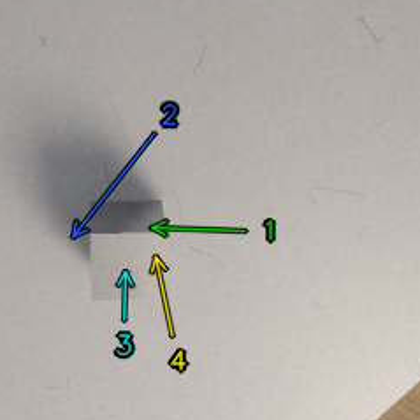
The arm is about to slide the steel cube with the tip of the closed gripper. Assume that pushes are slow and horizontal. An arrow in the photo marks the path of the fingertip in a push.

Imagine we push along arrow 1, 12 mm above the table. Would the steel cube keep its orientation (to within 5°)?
No

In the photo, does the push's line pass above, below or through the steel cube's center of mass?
Above it

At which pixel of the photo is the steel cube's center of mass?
[126, 250]

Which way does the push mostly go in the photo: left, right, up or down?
left

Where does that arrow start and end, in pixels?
From [245, 231] to [152, 227]
